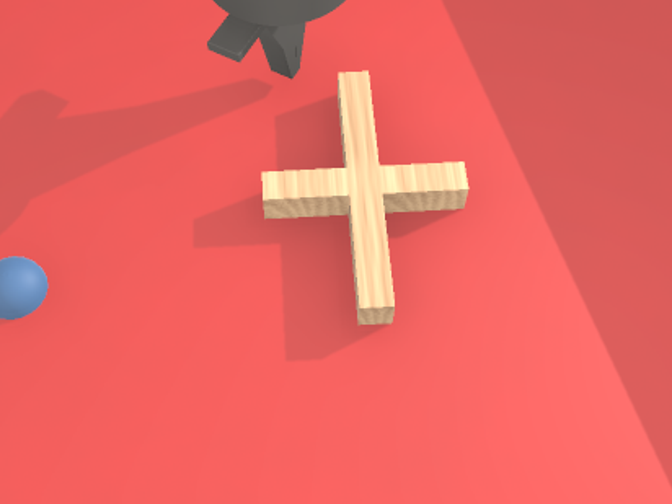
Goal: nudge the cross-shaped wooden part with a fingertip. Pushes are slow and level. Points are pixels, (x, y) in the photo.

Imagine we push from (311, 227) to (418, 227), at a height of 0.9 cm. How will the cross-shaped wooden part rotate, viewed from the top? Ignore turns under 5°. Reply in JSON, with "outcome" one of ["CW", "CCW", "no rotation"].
{"outcome": "CCW"}
